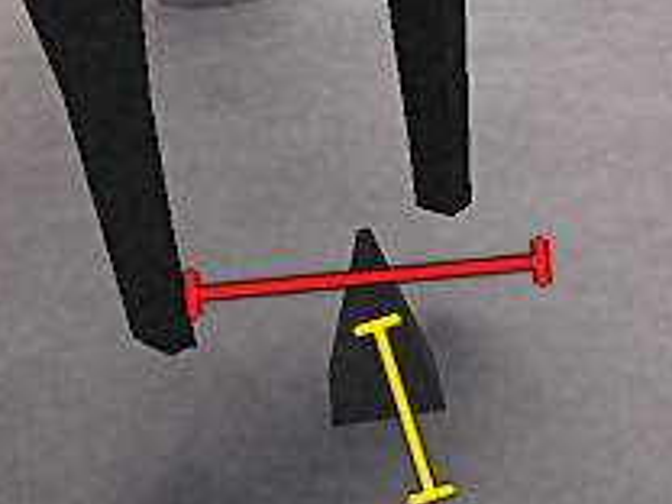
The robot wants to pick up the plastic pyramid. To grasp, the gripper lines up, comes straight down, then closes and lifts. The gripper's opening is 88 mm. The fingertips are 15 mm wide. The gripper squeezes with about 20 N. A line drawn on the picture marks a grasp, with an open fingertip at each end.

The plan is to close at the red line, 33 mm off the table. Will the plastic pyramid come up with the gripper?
Yes.
